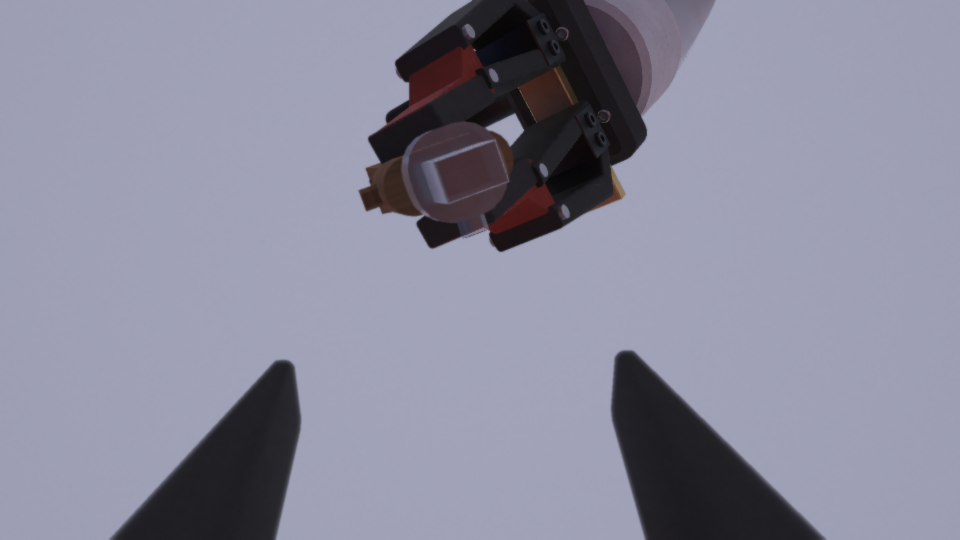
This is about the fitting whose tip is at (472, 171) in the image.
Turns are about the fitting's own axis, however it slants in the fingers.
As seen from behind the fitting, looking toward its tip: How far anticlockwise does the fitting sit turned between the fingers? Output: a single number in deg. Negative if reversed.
10

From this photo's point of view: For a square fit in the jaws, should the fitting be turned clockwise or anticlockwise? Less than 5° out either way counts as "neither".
Anticlockwise

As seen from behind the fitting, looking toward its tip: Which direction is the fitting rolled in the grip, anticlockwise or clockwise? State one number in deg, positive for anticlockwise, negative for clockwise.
10

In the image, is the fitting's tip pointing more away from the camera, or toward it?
Toward

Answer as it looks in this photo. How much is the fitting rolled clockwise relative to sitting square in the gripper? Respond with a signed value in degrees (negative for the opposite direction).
10
